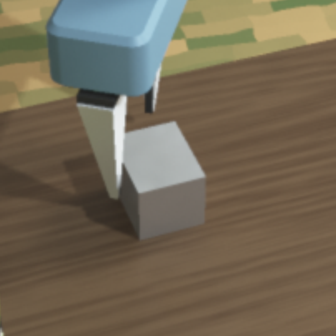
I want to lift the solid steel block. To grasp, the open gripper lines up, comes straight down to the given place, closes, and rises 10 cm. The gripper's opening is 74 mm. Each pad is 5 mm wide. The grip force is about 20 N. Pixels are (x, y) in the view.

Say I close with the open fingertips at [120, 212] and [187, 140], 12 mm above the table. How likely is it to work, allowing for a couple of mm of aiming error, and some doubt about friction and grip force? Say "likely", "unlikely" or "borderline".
borderline
